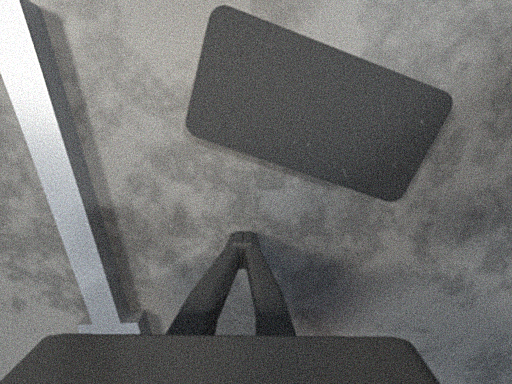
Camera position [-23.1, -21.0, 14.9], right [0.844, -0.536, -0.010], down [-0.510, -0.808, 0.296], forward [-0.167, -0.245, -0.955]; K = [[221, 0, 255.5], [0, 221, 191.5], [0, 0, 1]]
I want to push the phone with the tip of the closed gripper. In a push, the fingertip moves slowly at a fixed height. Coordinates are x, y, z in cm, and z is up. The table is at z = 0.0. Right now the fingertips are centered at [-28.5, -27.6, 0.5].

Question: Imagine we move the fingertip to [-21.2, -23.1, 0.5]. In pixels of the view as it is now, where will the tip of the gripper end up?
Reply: [301, 136]

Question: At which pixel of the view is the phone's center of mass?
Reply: [315, 115]

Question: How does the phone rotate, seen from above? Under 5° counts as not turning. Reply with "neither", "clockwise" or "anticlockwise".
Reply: neither

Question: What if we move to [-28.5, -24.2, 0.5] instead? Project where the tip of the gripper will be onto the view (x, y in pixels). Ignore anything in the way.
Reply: [218, 207]

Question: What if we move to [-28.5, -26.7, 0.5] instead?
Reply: [237, 234]

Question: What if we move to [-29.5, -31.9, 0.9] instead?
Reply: [263, 294]

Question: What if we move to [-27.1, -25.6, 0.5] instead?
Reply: [245, 213]

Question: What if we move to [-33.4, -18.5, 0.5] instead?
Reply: [110, 177]

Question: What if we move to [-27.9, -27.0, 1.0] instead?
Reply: [246, 237]
